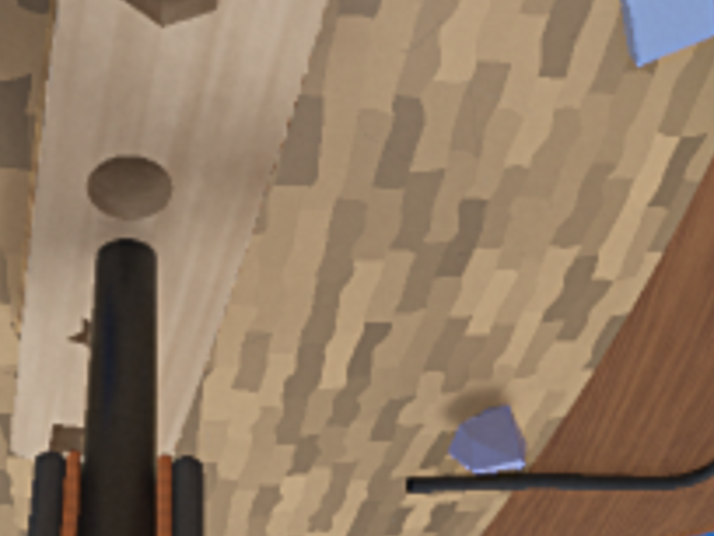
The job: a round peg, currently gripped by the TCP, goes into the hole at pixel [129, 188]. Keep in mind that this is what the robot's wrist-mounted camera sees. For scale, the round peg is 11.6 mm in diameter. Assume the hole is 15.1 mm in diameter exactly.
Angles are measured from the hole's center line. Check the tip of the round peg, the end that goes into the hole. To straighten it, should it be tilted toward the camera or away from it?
Away from it
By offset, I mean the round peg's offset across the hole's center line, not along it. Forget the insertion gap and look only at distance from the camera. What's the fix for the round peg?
Move it toward the camera.
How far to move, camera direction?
15.2 mm toward the camera.
